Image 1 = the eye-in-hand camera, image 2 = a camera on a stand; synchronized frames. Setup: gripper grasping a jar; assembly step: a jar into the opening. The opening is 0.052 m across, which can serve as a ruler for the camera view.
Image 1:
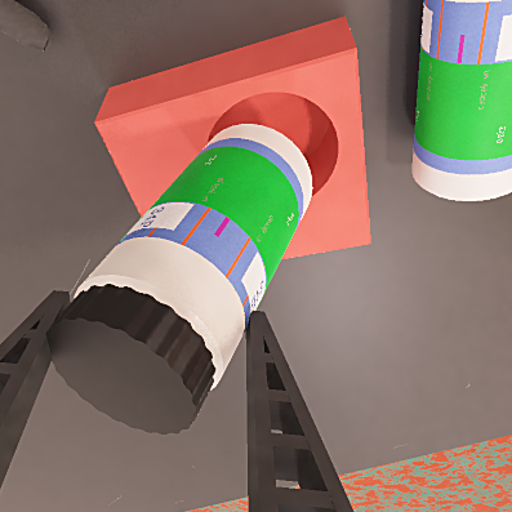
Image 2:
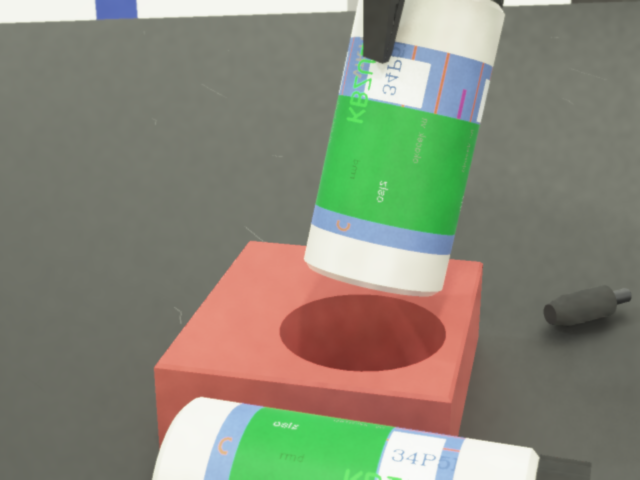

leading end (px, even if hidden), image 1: (255, 179)
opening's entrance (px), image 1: (270, 157)
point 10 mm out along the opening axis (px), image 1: (271, 171)
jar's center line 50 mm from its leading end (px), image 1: (202, 257)
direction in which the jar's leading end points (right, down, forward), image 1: [0.40, -0.66, 0.63]
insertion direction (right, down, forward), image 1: [0.07, -0.75, 0.66]
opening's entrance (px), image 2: (362, 330)
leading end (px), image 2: (371, 279)
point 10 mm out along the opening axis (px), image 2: (363, 301)
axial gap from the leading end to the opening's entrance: 15.0 mm
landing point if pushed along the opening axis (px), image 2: (370, 322)
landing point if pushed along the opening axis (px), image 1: (255, 157)
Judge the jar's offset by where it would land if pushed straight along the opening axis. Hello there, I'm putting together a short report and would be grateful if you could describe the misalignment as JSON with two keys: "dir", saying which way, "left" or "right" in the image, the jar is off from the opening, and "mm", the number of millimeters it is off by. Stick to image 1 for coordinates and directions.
{"dir": "left", "mm": 5.9}
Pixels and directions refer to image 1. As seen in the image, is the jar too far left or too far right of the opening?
Too far left
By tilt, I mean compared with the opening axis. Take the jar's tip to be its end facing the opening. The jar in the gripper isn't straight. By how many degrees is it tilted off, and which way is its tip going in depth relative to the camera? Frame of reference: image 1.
5°, tip away from the camera
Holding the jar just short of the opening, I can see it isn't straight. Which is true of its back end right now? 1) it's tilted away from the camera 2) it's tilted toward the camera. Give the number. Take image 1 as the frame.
2
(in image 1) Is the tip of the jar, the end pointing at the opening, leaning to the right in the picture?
Yes
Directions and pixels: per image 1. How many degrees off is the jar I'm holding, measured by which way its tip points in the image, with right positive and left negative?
19°
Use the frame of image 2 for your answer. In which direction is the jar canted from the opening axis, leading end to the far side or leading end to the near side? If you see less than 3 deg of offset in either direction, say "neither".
near side
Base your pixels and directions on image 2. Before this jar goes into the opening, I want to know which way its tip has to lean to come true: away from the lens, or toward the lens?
Away from the lens
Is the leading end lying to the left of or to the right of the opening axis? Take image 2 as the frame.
right
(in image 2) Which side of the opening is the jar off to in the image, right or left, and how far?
Right, 2.6 mm
